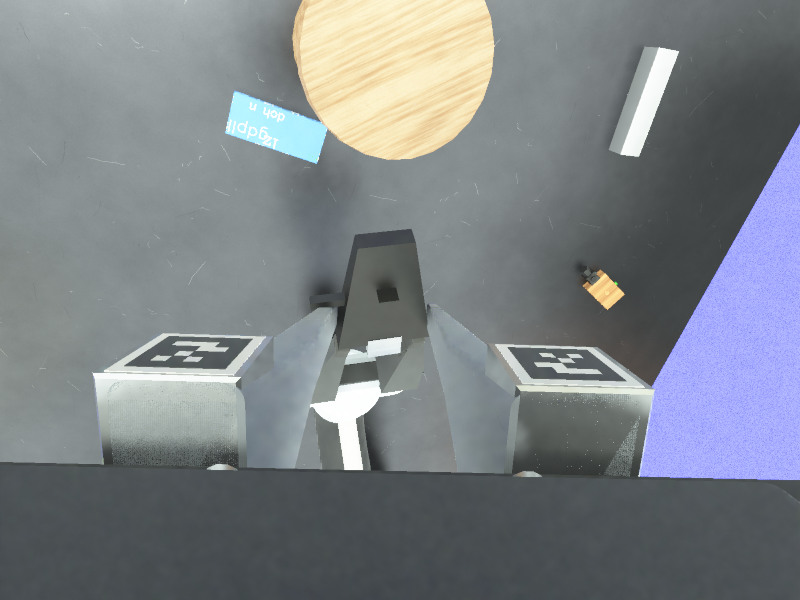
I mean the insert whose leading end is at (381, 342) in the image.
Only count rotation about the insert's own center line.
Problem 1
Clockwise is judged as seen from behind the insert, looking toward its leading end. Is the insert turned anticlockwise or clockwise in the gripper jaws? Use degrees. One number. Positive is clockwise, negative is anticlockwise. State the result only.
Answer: -11.9
